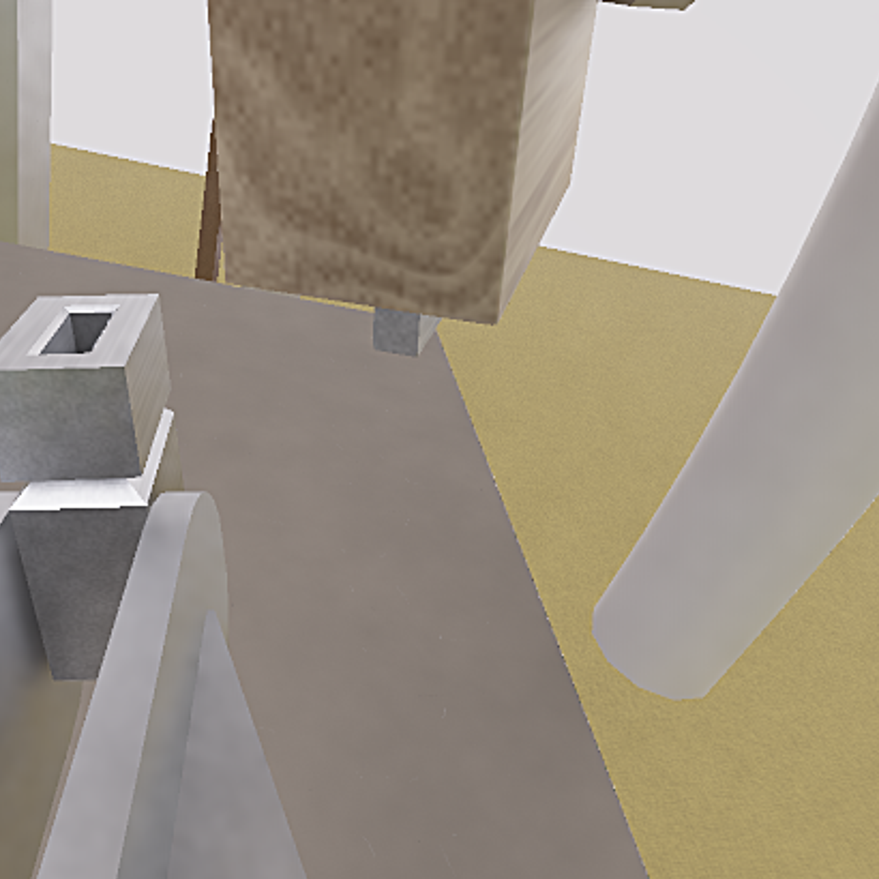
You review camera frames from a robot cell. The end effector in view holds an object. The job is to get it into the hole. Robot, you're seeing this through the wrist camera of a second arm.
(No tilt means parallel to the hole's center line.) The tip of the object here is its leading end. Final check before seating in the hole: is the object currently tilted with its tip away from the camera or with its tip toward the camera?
It is tilted with its tip 6.9° away from the camera.
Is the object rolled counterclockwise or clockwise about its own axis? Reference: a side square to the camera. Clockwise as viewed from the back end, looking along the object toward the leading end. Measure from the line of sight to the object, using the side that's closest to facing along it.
Clockwise
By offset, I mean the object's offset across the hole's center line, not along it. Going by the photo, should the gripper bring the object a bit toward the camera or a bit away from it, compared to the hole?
A bit away from the camera, 4.5 mm.
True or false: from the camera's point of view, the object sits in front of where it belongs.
True
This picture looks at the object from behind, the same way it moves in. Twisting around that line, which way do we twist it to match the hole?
Counterclockwise.
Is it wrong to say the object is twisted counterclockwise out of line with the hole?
Yes
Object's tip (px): (415, 325)
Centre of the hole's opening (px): (76, 327)
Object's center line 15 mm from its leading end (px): (433, 28)
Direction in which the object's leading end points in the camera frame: [-0.01, 0.79, 0.62]
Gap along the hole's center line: 0.6 mm
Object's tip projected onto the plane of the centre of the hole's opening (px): (415, 335)
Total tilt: 6.9 deg
